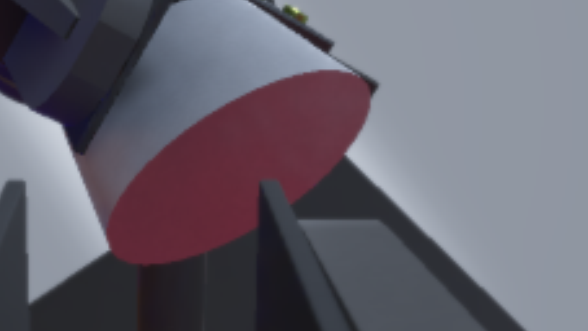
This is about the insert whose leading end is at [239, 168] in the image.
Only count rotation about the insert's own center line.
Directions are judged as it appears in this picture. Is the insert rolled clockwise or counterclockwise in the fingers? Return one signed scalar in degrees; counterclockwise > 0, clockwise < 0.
-28.6
